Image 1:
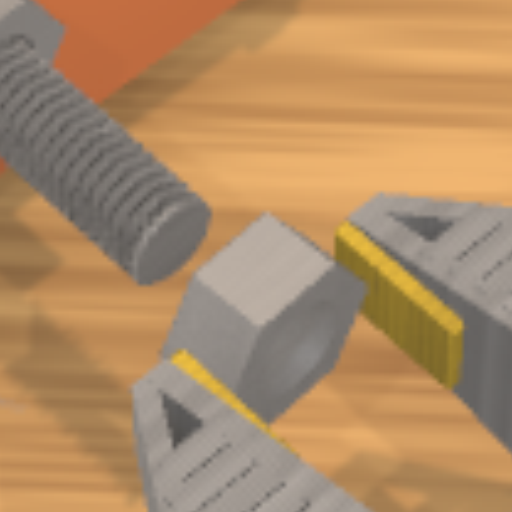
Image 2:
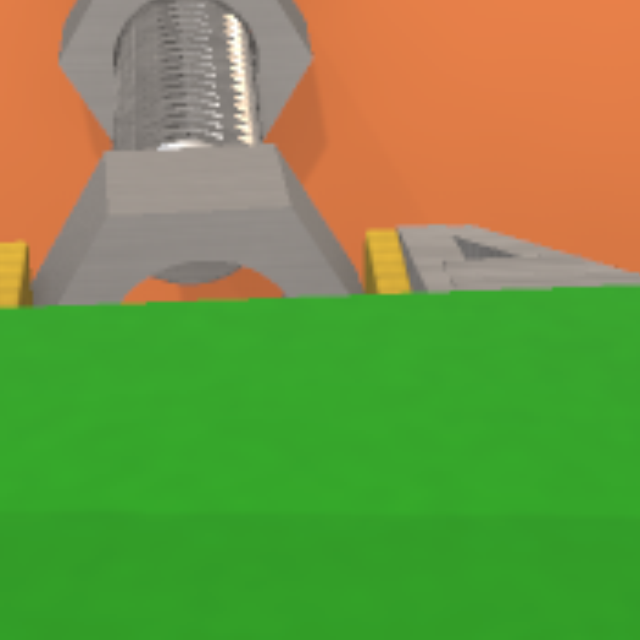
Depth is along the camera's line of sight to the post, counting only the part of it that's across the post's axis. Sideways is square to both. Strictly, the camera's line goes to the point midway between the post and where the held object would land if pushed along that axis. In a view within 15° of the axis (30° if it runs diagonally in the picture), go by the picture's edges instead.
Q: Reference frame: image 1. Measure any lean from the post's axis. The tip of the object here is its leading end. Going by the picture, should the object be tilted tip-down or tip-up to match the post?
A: tip-up
